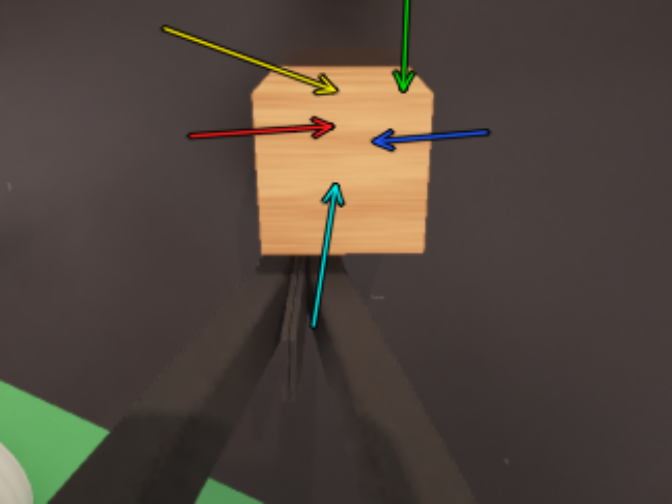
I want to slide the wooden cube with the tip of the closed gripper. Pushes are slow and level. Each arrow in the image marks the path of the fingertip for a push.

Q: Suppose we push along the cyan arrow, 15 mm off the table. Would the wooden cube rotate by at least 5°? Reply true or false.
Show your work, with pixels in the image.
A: The push goes from (313, 326) to (335, 185).
In the image, it goes mostly up.
The center of mass is at (342, 151).
The push's line passes through the center of mass.
Pushing up, through the center of mass, slides it with almost no turn.
Answer: false
